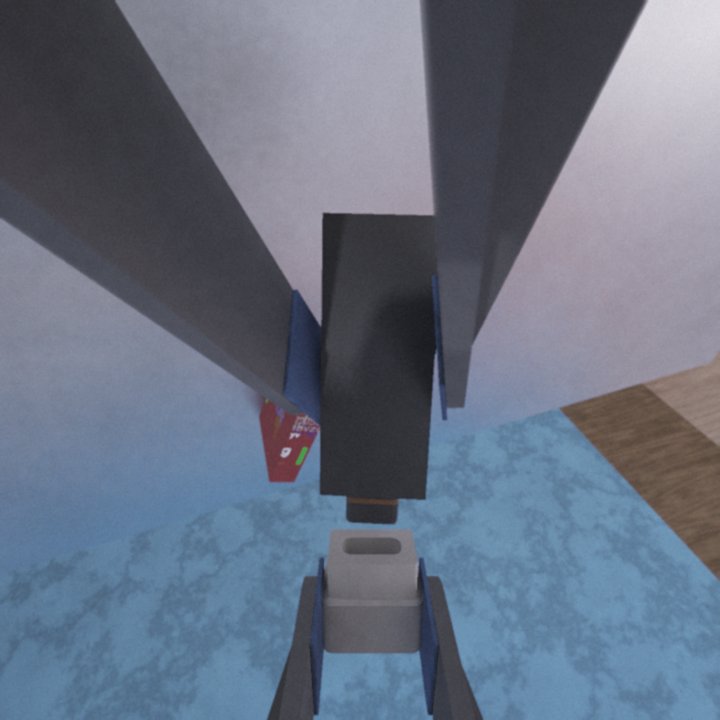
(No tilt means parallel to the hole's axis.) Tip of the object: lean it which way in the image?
Right

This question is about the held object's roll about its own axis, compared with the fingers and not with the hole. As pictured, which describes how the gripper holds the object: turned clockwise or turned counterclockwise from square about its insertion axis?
It's held turned counterclockwise from square.

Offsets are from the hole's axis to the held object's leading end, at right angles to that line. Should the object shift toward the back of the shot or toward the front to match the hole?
Toward the front

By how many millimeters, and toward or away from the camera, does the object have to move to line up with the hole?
1.8 mm toward the camera.

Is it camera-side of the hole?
No.

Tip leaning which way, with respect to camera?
Toward the camera.

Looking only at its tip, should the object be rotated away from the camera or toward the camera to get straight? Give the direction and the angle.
Away from the camera, 2.7°
